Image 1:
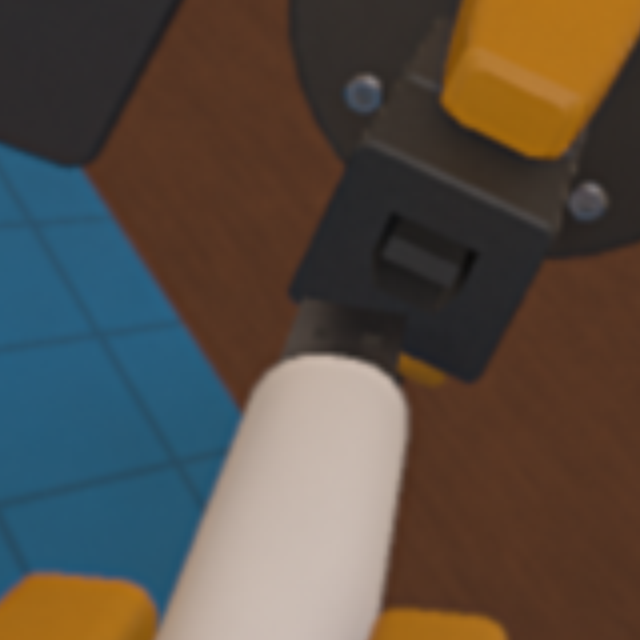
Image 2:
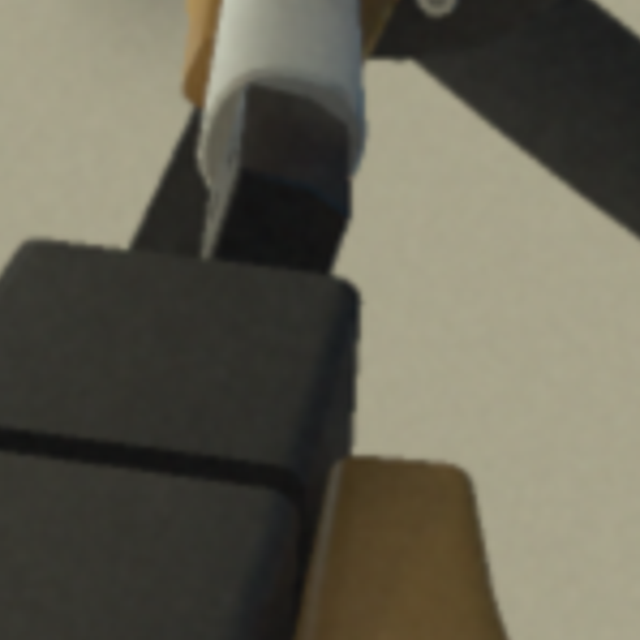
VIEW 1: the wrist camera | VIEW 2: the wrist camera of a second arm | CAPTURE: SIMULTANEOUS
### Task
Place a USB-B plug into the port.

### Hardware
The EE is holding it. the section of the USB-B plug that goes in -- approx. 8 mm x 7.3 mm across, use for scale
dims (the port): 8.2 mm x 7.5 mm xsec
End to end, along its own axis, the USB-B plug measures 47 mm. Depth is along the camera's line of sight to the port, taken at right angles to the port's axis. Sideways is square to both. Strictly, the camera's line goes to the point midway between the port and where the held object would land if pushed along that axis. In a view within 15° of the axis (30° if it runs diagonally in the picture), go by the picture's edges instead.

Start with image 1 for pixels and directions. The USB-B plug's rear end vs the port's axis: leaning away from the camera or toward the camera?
toward
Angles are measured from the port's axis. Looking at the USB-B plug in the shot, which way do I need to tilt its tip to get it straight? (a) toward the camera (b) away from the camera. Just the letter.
a
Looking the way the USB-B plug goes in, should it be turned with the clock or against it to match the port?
With it
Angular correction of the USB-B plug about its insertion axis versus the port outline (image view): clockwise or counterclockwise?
clockwise
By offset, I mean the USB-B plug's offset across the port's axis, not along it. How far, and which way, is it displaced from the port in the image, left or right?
2 mm left
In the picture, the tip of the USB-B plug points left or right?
left
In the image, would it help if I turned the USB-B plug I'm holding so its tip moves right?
Yes
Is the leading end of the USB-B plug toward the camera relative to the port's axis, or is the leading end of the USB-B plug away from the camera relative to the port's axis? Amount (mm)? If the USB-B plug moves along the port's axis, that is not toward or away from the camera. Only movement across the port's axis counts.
away, 2 mm
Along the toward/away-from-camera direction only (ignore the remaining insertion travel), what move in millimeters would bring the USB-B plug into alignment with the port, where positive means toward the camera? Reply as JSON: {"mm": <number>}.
{"mm": 2}
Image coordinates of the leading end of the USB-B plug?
[348, 349]
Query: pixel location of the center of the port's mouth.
[418, 266]
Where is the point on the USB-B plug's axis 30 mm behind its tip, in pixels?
[283, 587]
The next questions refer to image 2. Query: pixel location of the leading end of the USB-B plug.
[278, 243]
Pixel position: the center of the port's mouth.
[186, 404]
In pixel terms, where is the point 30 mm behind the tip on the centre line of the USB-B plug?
[288, 40]
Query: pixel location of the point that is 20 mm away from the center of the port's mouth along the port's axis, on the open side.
[279, 188]
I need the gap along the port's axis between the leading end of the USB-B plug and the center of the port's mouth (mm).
11 mm
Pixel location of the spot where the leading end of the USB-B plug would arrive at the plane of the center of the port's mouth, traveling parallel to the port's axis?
[225, 373]
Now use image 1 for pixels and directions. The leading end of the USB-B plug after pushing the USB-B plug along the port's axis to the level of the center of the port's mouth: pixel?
[385, 273]
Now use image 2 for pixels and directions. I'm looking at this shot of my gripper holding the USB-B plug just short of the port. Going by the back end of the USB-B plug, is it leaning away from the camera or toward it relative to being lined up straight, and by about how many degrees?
Away from the camera, 9°
